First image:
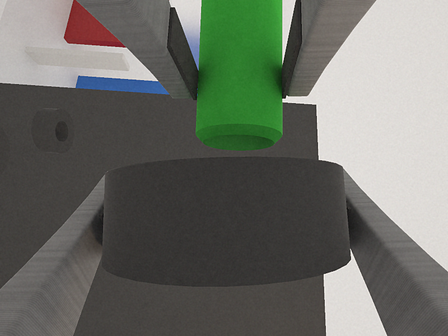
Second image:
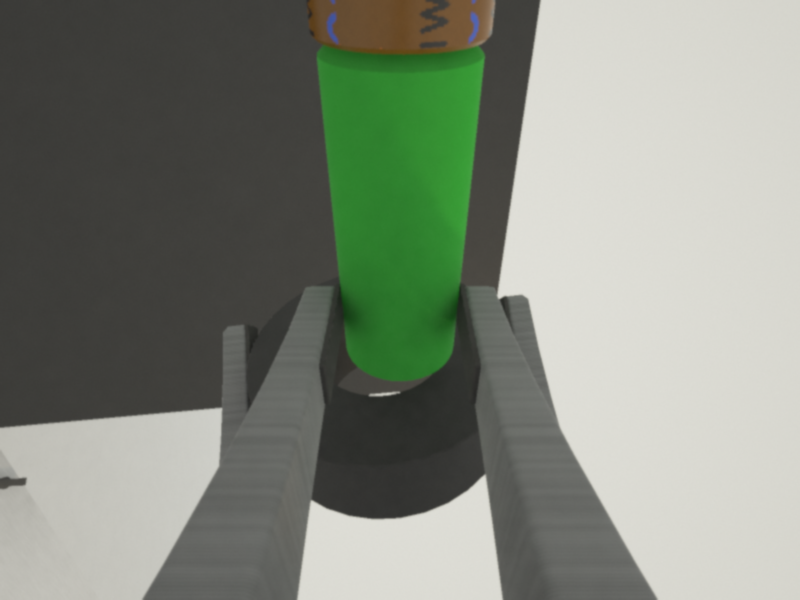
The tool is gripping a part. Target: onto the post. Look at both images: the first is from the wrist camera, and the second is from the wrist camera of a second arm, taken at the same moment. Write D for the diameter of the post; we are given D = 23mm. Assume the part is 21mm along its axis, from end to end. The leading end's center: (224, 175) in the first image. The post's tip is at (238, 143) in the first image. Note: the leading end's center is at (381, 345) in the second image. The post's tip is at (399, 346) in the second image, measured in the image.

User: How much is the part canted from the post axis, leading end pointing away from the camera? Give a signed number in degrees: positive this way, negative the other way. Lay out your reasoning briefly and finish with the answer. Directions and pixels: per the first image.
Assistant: If it were straight, the part would be seen about 85° from end-on
It's seen about 84° from end-on
Its rear end leans 85 - 84 = 1° closer to the camera, so its leading end points farther from the camera
Answer: 1

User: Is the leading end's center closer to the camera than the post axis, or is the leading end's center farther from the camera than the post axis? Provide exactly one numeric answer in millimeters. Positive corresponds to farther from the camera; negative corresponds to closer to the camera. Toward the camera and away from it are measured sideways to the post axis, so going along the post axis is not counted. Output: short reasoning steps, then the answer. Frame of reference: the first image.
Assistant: The first image: leading end at (224, 175), post at (238, 143)
The second image: leading end at (381, 345), post at (399, 346)
Let g be the gap along the axis, d the offset away from the first image's camera, and s the offset to the right in the first image
s ≈ -3.8 mm
In the first image it looks 9.6 mm out along the axis: 0.98 g + 0.22 d + 0.01 s = 9.6
In the second image it looks -0.4 mm out along the axis: 0.7 g - 0.71 d - 0.06 s = -0.4
Solving: g = 7.9 mm, d = 8.7 mm
Answer: 8.7
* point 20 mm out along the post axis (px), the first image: (236, 219)
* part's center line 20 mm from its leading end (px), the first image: (226, 244)
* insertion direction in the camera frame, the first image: [0.03, -0.99, 0.13]
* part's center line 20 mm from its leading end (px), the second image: (387, 397)
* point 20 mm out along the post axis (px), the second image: (399, 404)
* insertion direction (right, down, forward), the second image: [0.00, -0.77, -0.63]
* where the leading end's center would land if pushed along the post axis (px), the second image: (380, 320)
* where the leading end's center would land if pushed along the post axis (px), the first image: (224, 149)
